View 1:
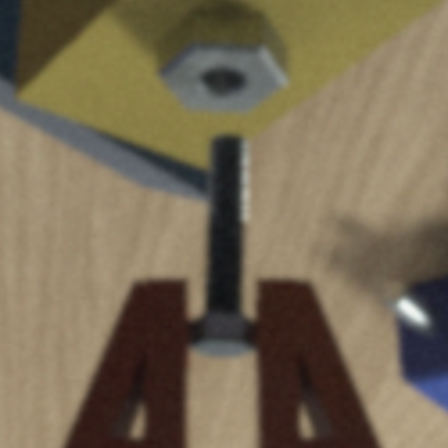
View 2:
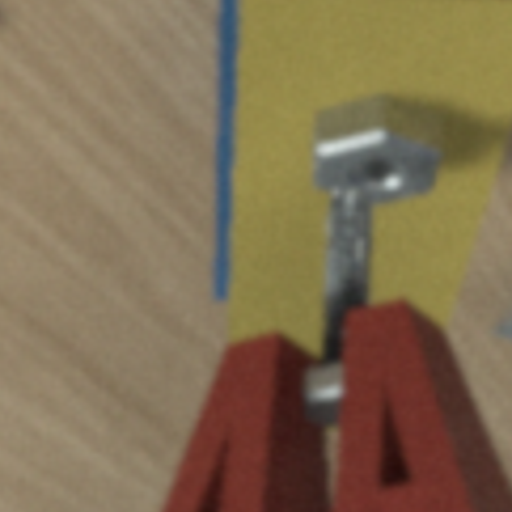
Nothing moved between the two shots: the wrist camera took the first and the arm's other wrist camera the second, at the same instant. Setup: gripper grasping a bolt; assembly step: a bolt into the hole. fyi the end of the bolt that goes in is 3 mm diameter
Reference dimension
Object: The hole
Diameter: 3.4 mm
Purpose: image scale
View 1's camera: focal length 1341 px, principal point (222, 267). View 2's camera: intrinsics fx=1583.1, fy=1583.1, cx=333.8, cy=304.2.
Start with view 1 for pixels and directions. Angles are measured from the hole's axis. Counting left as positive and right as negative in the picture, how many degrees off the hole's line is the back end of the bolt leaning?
1.8°
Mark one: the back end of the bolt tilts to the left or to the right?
left
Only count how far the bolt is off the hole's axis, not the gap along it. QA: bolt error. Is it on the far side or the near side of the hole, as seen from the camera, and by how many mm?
Far side, 2.7 mm
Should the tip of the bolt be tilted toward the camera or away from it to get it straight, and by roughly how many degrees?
Away from the camera, 7.2°
